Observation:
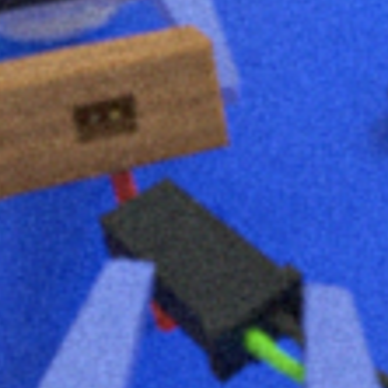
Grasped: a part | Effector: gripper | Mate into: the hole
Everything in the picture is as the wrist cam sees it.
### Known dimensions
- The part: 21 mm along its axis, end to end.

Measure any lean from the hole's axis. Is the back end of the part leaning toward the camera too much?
No
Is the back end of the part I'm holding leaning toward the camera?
No.
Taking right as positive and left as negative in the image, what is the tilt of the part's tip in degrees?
-20°
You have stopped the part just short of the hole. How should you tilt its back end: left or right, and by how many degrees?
Left, 20°
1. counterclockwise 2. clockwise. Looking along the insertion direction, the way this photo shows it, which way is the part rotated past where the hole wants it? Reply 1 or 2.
1
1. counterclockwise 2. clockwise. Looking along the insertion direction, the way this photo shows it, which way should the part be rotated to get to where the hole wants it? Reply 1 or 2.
2
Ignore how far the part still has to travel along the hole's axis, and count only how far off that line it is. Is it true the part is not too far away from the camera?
No
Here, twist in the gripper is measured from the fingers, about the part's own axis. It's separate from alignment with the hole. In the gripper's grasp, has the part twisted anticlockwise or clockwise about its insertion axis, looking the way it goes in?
Anticlockwise
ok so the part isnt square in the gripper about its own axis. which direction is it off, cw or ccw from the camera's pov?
ccw
